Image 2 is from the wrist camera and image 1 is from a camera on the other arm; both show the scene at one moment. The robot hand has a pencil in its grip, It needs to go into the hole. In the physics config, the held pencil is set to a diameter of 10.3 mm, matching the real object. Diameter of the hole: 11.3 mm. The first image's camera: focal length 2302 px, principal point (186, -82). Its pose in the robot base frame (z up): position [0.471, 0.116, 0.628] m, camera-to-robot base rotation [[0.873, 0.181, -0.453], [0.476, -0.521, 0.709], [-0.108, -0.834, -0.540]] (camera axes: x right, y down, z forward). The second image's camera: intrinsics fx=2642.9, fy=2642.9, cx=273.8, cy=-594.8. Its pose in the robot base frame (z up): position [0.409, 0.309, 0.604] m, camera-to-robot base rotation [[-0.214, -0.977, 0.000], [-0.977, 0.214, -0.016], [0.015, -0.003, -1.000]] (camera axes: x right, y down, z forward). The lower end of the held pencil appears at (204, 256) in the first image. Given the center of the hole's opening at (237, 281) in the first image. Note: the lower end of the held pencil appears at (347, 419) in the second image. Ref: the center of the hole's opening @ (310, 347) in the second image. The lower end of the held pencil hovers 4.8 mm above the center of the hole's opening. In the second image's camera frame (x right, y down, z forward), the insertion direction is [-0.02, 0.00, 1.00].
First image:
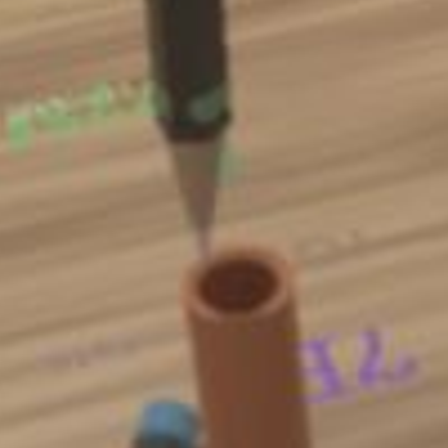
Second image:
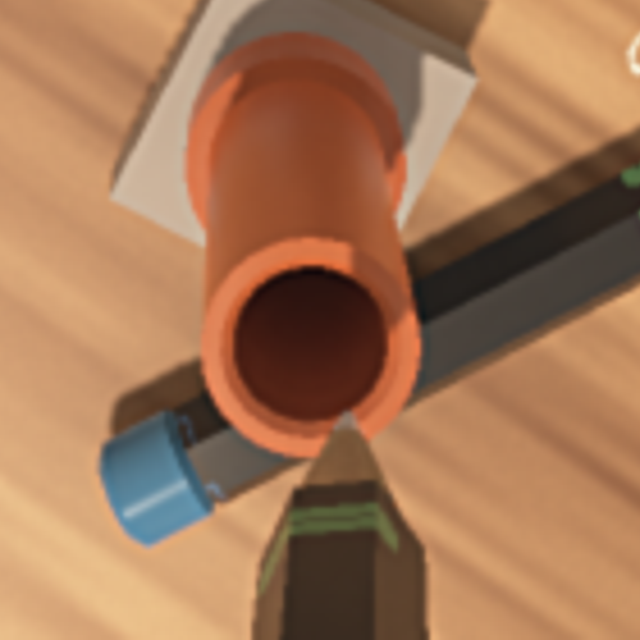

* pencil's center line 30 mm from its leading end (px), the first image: (190, 74)
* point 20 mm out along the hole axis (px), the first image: (223, 168)
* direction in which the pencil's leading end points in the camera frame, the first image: [0.07, 0.86, 0.51]
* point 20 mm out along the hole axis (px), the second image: (319, 458)
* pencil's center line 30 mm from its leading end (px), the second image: (340, 611)
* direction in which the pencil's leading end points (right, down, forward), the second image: [0.04, 0.01, 1.00]
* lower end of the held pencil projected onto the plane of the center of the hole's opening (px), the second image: (345, 393)
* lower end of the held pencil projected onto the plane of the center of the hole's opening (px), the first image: (207, 282)
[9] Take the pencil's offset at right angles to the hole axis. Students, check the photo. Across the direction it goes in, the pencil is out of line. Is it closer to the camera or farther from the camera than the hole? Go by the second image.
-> Farther
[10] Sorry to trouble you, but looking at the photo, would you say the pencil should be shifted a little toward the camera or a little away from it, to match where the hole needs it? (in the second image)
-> toward
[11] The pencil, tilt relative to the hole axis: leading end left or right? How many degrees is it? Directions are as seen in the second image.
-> right, 3°
